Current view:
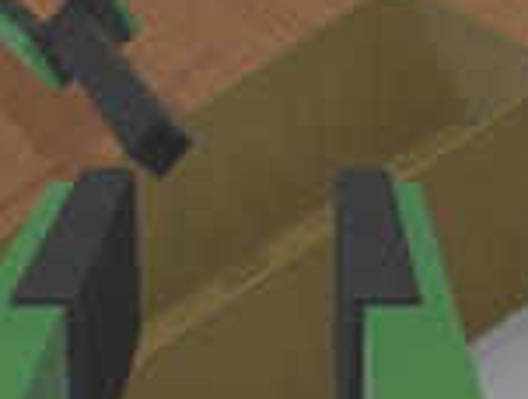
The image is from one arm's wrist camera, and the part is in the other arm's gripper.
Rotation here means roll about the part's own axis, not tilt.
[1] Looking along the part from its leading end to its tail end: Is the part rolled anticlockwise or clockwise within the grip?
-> anticlockwise

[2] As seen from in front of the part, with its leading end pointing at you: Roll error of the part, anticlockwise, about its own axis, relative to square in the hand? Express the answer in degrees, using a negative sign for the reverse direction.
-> 19

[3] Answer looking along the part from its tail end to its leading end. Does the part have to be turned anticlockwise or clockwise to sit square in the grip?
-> anticlockwise

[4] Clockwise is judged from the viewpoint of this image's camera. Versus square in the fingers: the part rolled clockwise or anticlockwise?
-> anticlockwise
